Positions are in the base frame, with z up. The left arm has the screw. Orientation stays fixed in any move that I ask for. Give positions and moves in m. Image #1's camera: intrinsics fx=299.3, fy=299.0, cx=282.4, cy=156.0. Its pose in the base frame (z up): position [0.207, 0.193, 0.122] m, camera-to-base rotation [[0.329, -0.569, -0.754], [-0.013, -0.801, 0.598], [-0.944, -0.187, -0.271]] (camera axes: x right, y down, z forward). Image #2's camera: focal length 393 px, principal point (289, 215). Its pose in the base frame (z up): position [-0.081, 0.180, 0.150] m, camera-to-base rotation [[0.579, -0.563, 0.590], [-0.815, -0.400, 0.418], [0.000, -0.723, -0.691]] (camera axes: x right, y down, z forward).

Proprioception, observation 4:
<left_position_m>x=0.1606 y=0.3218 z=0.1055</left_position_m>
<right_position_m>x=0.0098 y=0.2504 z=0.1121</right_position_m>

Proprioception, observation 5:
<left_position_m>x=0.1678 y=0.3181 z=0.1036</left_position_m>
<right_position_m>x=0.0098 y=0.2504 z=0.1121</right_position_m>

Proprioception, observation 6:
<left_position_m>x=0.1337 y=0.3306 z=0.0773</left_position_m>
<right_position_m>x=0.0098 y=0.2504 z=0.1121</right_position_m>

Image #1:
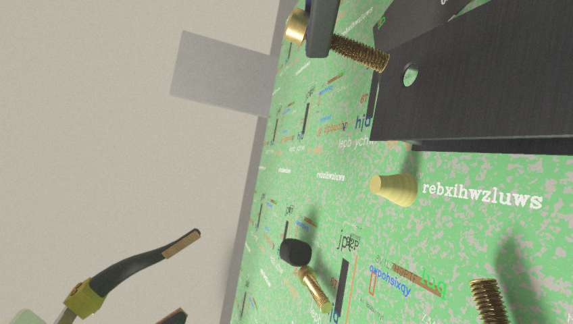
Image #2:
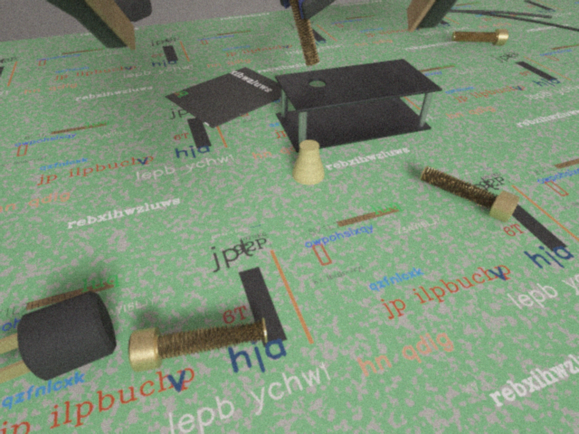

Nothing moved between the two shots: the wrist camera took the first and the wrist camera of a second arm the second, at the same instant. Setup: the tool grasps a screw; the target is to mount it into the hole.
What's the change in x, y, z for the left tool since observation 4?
x=-0.0269 y=0.0088 z=-0.0282
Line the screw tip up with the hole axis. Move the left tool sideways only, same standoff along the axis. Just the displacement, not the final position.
x=0.0005 y=-0.0040 z=0.0000
